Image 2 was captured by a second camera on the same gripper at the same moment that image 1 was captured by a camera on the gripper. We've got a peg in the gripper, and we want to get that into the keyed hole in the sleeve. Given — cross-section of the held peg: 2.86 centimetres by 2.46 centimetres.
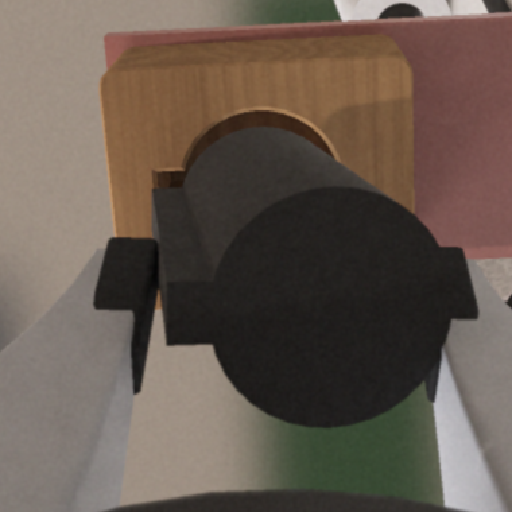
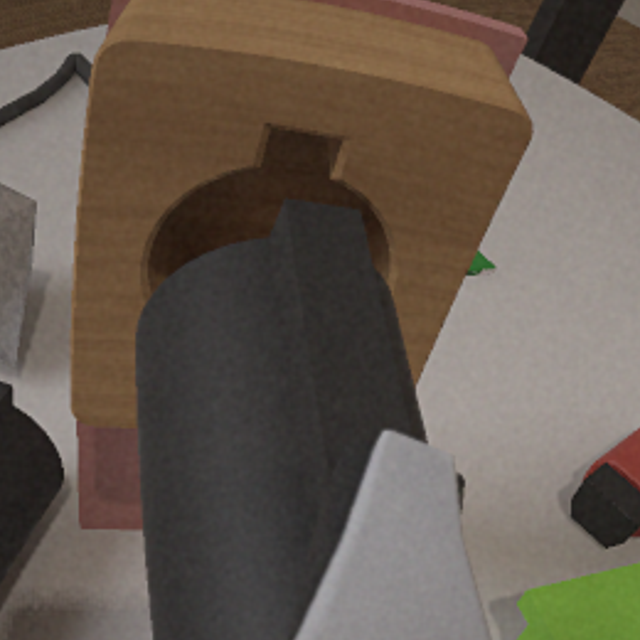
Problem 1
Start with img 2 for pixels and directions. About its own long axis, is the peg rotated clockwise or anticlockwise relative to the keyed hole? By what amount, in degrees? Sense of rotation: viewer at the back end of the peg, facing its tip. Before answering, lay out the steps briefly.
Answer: Across its tip, its midline runs from (137, 325) to (383, 343)
Matched to the keyed hole, that would run from (136, 332) to (387, 337)
So it's rolled about 5° clockwise
Answer: 5° clockwise
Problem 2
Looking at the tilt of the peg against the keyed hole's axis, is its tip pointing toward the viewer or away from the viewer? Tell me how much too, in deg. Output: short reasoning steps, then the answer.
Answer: If it were straight, the peg would be seen about 38° from end-on
It's seen about 49° from end-on
Its back end leans 49 - 38 = 11° away from the viewer, so its tip points toward the viewer
Answer: 11° toward
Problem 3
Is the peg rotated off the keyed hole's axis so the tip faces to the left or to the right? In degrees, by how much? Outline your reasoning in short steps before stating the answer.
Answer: Tip at (266, 332)
20 mm back along its center line: (291, 513)
If it were straight, that would be at (266, 490)
The difference has a component of 24.3 px to the right
At about 12.34 px/mm, that's 24.3 / 12.34 = 2.0 mm
Its back end leans asin(2.0 / 20) = 6° that way, so its tip points to the left
Answer: 6° left
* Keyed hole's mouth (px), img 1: (261, 188)
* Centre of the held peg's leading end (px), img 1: (261, 208)
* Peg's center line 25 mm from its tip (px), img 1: (288, 247)
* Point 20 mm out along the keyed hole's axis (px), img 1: (259, 232)
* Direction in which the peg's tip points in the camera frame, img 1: [-0.16, -0.16, 0.97]
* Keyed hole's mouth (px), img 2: (268, 276)
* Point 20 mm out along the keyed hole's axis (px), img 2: (267, 407)
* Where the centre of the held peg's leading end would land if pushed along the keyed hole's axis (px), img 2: (267, 276)
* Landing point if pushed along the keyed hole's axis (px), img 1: (262, 189)
